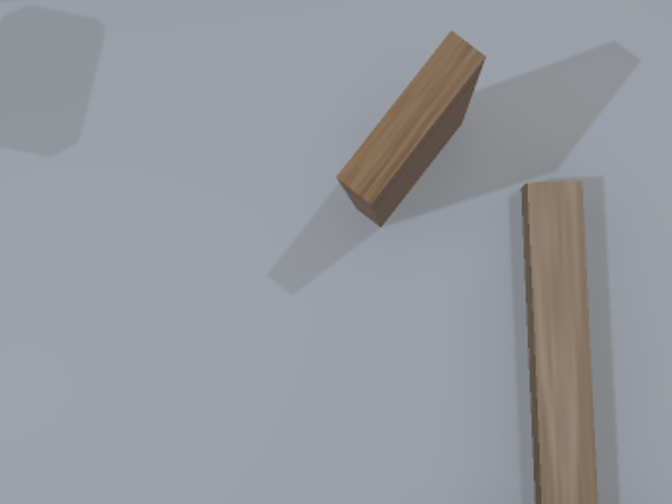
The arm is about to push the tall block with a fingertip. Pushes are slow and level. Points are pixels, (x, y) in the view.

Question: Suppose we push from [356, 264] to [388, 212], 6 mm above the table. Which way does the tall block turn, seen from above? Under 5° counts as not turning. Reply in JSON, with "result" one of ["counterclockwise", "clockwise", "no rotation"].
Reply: {"result": "no rotation"}
